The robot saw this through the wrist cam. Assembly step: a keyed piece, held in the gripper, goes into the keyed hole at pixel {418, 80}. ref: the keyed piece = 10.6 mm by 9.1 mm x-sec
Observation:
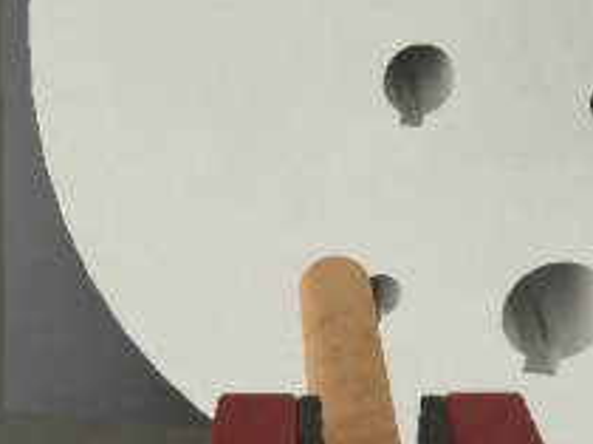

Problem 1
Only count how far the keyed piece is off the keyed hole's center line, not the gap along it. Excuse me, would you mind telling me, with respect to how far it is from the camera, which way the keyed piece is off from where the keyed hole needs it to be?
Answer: Too far from the camera
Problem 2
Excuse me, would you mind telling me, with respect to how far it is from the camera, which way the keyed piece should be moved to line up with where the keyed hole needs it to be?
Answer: Nearer the camera
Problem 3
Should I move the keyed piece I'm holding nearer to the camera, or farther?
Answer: I should move it nearer.
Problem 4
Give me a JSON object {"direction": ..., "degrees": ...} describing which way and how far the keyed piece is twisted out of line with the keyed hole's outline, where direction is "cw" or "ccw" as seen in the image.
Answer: {"direction": "ccw", "degrees": 6.4}
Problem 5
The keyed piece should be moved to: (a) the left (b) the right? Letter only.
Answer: b
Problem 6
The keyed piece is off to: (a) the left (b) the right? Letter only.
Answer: a
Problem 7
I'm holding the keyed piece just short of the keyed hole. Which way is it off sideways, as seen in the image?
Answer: Left.
